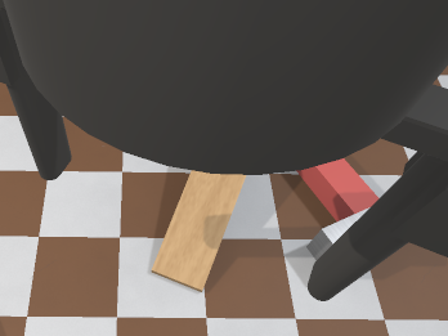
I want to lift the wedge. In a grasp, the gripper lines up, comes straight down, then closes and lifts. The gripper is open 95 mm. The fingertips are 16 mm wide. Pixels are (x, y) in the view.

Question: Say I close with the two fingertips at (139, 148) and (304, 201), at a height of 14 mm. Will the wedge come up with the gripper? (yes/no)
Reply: yes
